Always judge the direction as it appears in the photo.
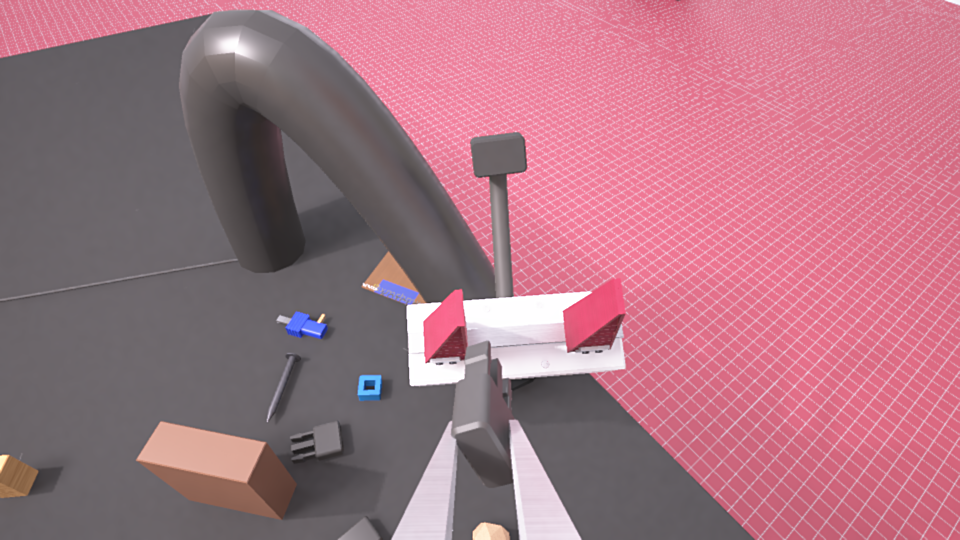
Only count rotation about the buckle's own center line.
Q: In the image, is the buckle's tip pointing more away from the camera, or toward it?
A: away
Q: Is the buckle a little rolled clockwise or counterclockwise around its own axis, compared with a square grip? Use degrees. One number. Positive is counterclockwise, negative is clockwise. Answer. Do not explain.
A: 23
